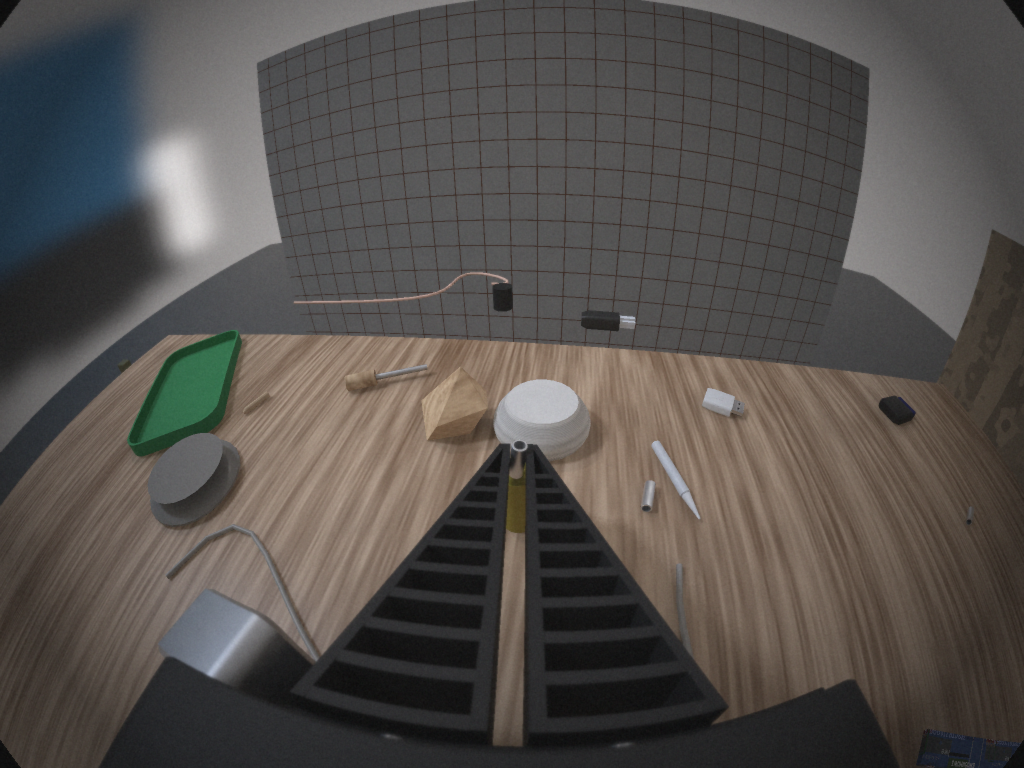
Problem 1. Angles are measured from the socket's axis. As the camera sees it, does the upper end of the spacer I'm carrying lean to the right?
Yes
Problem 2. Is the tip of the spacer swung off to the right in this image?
No.
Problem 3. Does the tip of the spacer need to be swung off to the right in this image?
Yes.
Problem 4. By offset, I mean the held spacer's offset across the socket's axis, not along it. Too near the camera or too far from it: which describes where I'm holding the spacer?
Too near the camera.
